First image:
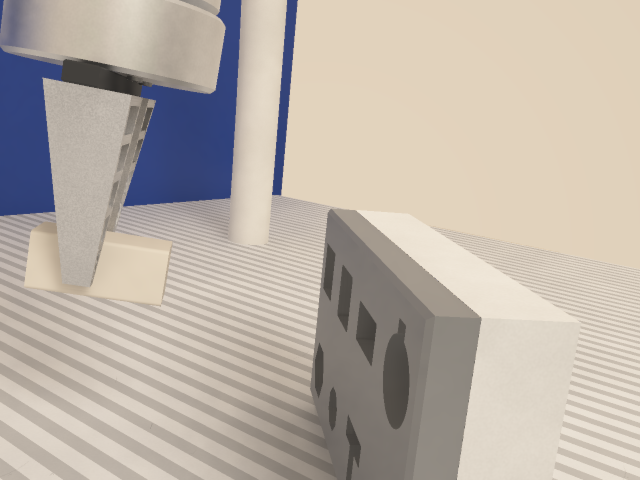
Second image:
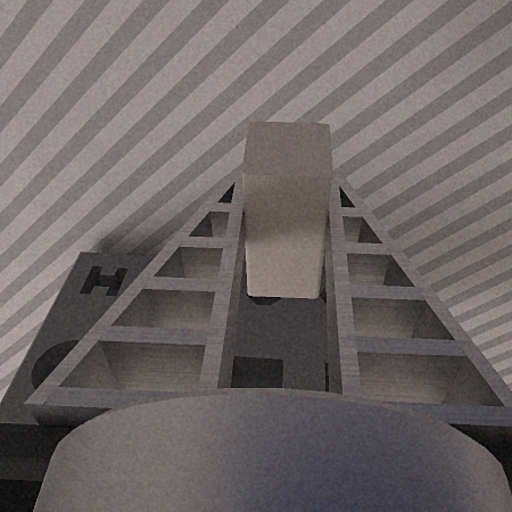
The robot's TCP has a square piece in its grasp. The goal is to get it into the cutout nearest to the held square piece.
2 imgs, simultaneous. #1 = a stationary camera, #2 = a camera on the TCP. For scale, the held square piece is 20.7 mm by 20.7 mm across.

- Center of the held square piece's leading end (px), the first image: (166, 272)
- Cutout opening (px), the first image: (344, 297)
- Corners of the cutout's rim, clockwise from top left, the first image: (342, 263), (352, 278), (346, 333), (337, 314)
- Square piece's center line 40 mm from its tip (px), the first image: (54, 256)
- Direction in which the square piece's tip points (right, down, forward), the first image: [0.97, 0.16, 0.19]
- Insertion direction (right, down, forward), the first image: [0.98, 0.06, 0.16]
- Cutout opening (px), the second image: (255, 381)
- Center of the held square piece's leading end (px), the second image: (283, 268)
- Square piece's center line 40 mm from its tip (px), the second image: (287, 168)
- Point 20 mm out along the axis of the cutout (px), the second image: (255, 349)
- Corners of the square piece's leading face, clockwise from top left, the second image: (252, 241), (317, 243), (319, 298), (247, 295)
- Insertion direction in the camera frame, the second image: [-0.02, 0.80, 0.60]
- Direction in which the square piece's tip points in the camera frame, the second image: [-0.01, 0.74, 0.68]
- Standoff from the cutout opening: 66.3 mm
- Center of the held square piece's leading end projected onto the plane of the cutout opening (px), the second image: (277, 390)
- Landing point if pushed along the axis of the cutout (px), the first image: (341, 282)
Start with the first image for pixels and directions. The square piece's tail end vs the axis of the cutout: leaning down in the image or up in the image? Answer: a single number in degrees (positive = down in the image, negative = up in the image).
-5.4
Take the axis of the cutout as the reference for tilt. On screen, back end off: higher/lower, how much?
Higher, 5.4°
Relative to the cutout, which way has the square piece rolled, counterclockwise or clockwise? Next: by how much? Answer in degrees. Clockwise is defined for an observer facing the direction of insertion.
Counterclockwise, 1.5°
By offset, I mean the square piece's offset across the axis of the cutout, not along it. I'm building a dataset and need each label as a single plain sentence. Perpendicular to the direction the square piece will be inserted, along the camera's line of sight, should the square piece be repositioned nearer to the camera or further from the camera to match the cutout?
It should be repositioned nearer to the camera.
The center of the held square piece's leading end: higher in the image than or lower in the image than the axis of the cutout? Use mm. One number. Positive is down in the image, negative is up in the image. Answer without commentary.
-5.6
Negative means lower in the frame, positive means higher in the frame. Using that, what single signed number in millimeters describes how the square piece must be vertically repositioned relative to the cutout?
-5.6 mm
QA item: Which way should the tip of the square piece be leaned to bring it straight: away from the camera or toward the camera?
The tip should be leaned 2.0° toward the camera.
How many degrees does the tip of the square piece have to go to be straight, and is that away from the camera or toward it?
2.0°, toward the camera
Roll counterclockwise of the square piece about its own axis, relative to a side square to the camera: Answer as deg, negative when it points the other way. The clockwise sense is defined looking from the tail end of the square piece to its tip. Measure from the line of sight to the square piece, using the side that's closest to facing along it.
-14.1
